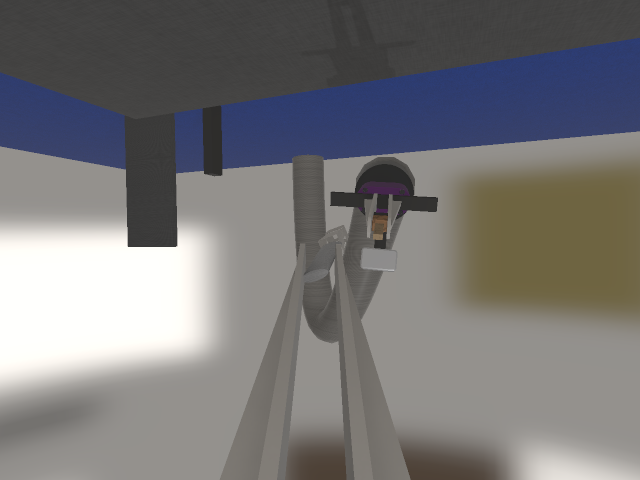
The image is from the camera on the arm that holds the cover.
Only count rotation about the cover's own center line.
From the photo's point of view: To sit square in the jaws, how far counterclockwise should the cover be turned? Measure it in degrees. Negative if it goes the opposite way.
-24
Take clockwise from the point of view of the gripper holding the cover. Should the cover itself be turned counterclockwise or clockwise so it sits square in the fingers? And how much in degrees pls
24° clockwise
